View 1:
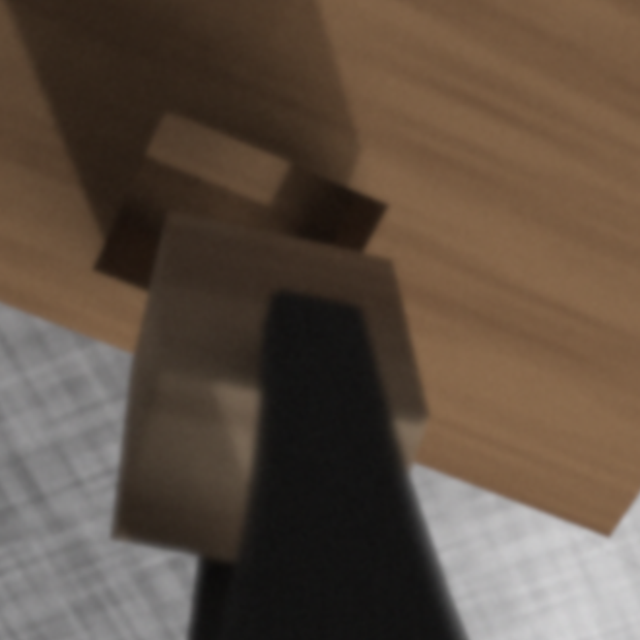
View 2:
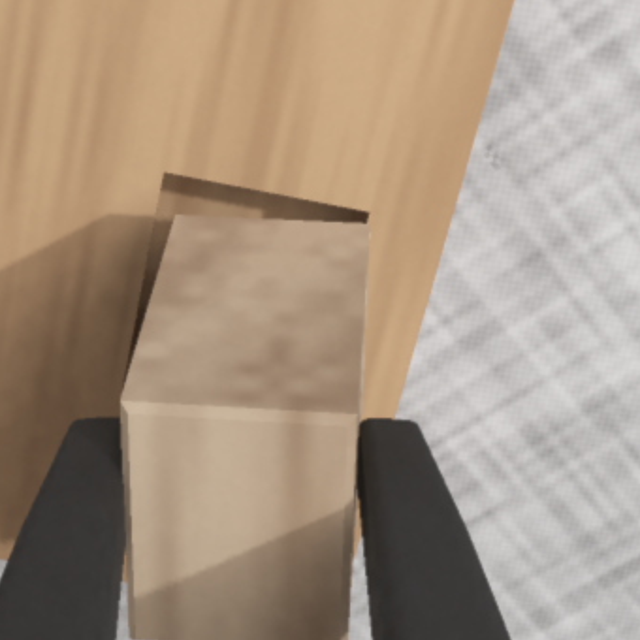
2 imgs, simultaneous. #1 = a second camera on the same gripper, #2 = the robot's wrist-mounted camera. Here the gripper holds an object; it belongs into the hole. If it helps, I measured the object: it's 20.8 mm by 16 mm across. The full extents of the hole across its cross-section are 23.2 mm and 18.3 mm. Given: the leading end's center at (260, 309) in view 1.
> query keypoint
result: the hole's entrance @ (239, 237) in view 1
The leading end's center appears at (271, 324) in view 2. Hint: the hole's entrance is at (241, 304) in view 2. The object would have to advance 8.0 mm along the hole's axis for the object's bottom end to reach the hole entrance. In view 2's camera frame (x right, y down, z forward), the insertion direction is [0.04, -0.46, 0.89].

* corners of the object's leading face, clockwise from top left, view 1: (173, 215), (383, 261), (341, 398), (139, 357)
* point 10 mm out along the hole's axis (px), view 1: (238, 287)
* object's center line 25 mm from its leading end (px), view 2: (242, 501)
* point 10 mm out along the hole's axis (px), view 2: (236, 363)
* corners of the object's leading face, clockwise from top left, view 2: (183, 218), (362, 226), (354, 425), (186, 416)
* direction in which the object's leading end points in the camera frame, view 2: [0.10, -0.46, 0.88]
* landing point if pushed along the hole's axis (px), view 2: (273, 278)
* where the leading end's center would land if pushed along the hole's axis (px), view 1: (259, 269)
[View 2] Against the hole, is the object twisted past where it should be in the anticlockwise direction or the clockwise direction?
anticlockwise
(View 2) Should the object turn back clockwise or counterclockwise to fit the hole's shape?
clockwise
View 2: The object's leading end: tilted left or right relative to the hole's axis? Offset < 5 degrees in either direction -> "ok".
ok
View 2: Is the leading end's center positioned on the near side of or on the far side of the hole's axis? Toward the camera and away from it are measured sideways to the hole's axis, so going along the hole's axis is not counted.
near side
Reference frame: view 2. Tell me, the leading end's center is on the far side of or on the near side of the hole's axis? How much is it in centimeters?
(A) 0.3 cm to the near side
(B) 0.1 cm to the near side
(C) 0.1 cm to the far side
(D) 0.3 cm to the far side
A
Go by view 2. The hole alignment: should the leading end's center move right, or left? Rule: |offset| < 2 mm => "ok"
left
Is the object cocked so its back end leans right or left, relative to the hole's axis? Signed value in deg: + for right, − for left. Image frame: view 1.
1
